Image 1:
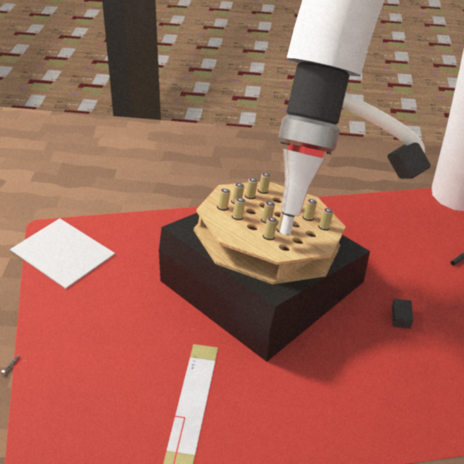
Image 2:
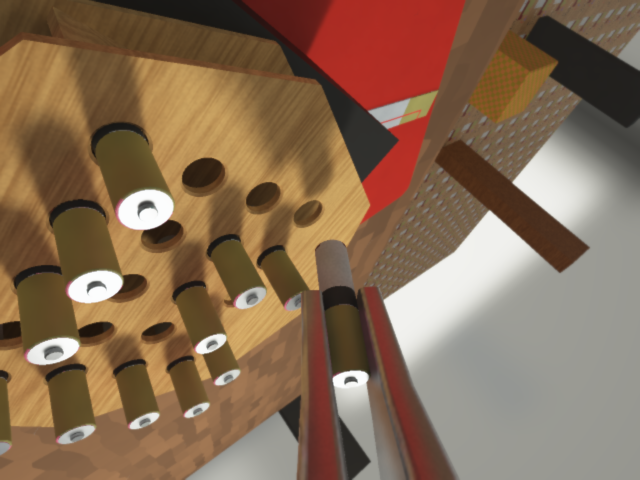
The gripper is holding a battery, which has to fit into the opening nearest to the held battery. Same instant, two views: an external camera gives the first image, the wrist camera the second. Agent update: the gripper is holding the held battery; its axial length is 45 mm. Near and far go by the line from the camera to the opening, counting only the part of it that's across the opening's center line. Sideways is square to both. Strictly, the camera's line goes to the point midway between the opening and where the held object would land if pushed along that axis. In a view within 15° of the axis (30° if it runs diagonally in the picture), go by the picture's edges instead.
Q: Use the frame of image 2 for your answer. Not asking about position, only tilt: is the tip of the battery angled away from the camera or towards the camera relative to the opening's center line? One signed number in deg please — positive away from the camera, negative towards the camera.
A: 15
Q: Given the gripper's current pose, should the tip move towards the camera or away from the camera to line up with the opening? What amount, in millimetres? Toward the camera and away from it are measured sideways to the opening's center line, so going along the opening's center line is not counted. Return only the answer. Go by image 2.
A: 3 mm towards
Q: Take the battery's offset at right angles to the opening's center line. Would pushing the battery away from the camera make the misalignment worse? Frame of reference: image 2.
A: Yes
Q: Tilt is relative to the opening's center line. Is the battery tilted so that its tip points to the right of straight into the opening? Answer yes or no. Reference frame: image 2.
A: yes
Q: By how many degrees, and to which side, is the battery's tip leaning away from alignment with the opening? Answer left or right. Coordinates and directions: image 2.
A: 20 degrees, right
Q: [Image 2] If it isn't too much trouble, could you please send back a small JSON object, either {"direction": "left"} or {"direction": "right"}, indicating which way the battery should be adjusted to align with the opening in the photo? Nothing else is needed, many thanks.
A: {"direction": "right"}
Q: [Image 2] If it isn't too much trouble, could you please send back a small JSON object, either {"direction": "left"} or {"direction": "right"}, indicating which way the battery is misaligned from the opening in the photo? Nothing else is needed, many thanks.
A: {"direction": "left"}
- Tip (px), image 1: [284, 234]
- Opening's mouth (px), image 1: [284, 247]
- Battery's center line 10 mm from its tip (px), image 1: [287, 224]
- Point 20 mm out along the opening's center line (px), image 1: [288, 230]
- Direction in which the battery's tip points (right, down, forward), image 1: [-0.21, 0.97, 0.14]
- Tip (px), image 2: [330, 249]
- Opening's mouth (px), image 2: [309, 214]
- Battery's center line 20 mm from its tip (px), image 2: [338, 300]
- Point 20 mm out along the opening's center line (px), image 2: [339, 255]
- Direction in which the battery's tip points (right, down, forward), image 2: [-0.10, -0.73, 0.68]
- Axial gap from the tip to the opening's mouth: 15 mm
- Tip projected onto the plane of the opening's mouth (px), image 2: [308, 220]
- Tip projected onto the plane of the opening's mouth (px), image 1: [281, 246]
